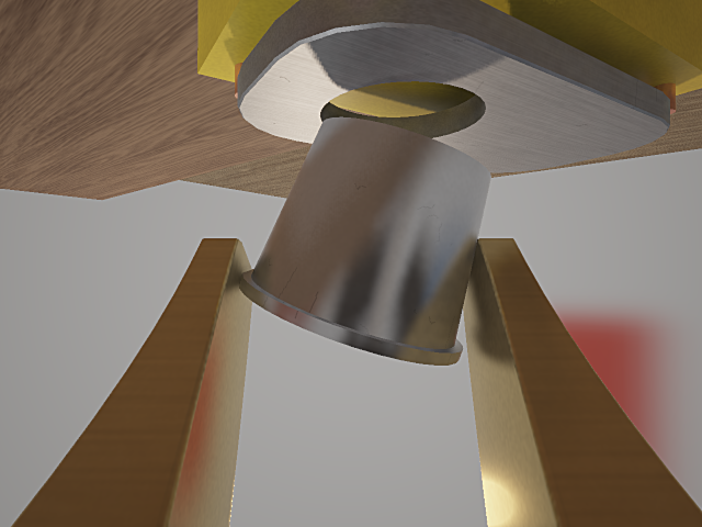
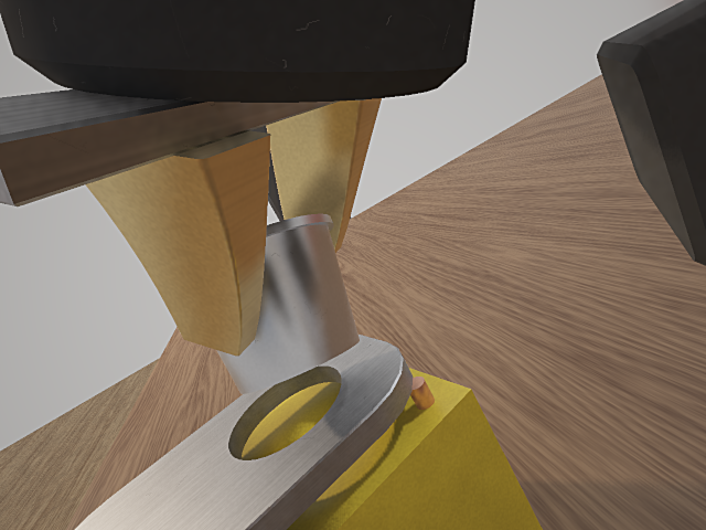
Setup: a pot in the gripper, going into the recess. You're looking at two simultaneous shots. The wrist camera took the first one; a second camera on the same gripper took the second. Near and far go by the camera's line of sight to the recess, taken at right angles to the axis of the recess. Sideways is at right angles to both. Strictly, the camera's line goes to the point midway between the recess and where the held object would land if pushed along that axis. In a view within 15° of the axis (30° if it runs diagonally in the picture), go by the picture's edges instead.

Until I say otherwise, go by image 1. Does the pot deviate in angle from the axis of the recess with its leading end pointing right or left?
Right

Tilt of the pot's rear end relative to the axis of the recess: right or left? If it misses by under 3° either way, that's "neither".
Left

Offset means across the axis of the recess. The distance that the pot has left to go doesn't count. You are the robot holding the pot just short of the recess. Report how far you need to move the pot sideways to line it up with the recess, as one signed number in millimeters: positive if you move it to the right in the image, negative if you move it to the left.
-0.7 mm

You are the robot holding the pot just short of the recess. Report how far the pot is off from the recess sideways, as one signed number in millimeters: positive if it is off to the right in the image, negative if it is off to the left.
+0.7 mm

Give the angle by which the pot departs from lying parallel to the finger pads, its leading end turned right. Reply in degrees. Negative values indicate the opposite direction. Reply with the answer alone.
19

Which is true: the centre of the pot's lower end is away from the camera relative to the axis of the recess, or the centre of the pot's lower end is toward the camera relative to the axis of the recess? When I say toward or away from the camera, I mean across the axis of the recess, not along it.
Toward

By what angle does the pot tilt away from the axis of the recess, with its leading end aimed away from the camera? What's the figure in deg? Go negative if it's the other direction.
-2

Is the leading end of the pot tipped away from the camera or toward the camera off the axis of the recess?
Toward
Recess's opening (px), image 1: [401, 117]
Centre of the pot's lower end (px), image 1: [404, 154]
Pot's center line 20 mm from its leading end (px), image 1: [368, 260]
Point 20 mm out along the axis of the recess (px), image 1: [401, 212]
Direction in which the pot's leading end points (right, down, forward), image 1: [0.32, -0.95, -0.07]
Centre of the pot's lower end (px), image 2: [301, 364]
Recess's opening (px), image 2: [285, 407]
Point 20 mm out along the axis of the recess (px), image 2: [245, 347]
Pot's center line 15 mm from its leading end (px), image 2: [278, 308]
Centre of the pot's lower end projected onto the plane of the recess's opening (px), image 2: [323, 399]
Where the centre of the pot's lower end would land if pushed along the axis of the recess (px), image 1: [404, 92]

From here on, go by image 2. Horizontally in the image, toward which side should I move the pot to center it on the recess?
The left.

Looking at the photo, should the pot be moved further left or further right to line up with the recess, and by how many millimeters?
Further left, 9.1 mm
